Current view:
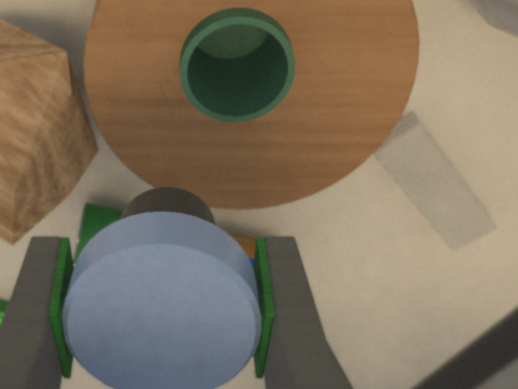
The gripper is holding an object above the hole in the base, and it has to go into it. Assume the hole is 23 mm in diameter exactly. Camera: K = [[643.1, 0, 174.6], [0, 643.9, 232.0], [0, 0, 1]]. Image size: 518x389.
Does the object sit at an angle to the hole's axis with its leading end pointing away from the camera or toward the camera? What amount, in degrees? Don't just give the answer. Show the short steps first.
If it were straight, the object would be seen about 41° from end-on
It's seen about 31° from end-on
Its back end leans 41 - 31 = 10° toward the camera, so its leading end points away from the camera
Answer: Away, 10°
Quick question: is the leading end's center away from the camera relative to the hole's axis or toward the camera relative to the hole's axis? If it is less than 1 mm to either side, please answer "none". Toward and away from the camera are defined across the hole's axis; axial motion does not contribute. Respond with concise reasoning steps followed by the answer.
Leading end at x=167, y=229, hole at x=237, y=72
Gap along the axis ≈ 38.2 mm
Pushed straight in, it lands at x=170, y=125
Its miss has a component of 48.5 px away from the camera
Scale that way ≈ 3.77 px/mm
Offset = 48.5 / 3.77 = 12.9 mm
Answer: Away
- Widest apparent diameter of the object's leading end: 96 px
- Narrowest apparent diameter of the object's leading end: 82 px
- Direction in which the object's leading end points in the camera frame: [0.02, -0.52, 0.86]
